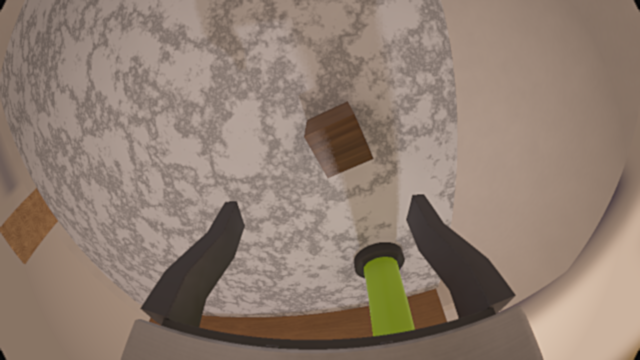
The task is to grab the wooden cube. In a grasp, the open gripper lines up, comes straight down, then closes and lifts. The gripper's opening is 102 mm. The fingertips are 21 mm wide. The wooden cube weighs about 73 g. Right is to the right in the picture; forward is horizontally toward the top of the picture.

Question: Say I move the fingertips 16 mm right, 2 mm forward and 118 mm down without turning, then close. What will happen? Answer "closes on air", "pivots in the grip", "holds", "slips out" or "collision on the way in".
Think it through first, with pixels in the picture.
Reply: Open fingertips: (288, 136) and (385, 133)
Their height above the table: 21 mm
Way in: clear.
The fingers overlap it by 29 mm from their tips.
Width at the pads: 62 mm
Once gripped, the pads press on it about 10° from head-on.
Weight: about 73 g
Center of mass: (338, 137), 3 mm horizontally from the middle of where it's gripped
The pads can hold that.
Answer: holds
